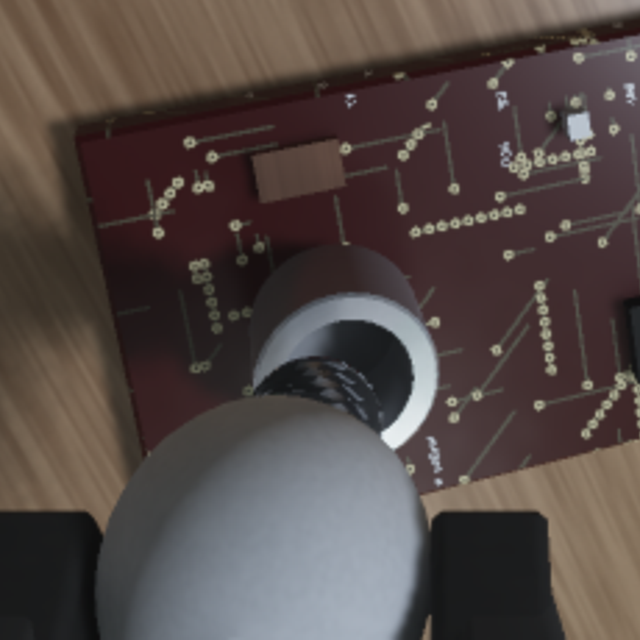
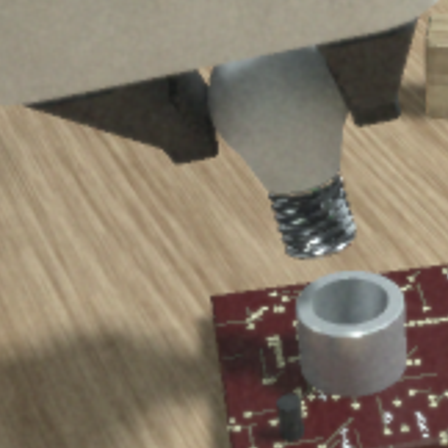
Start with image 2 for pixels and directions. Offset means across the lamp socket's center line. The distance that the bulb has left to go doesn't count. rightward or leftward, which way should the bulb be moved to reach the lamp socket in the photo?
rightward
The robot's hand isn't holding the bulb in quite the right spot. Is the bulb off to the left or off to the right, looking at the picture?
It's off to the left.
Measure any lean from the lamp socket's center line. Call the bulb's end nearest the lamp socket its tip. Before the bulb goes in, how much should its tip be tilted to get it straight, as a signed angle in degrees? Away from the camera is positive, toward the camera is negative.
+9°
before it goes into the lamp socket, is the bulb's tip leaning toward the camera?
yes
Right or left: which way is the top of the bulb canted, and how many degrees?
Left, 11 degrees
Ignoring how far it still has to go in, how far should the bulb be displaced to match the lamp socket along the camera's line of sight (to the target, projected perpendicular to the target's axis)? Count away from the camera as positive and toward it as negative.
-3 mm
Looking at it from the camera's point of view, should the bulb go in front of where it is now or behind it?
front
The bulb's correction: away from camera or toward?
Toward the camera.
